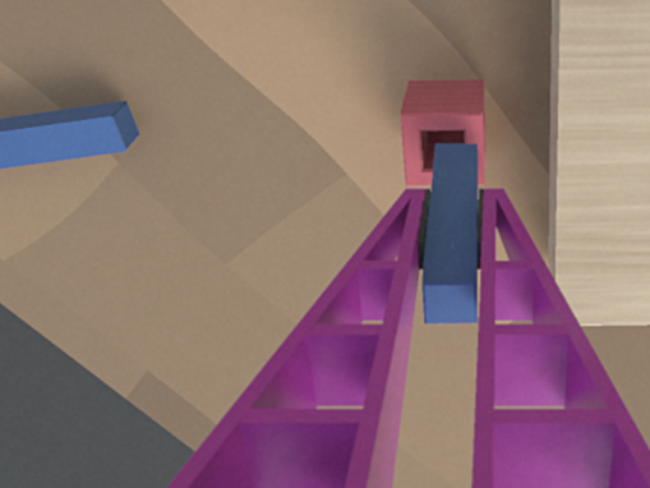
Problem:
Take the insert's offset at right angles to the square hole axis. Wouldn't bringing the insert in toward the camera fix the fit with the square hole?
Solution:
Yes

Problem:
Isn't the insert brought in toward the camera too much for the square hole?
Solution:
No

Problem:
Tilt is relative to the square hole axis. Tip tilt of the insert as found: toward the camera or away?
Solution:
As found, the tip is tilted 3° toward the camera.

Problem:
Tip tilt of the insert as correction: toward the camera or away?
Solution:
As correction, the tip should be tilted 3° away from the camera.

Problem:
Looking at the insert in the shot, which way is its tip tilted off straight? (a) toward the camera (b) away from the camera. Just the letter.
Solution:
a

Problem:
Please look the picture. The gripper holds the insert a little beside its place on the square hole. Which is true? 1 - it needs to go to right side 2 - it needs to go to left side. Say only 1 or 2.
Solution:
2

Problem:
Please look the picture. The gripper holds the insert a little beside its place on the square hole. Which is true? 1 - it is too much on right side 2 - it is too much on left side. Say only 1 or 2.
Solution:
1
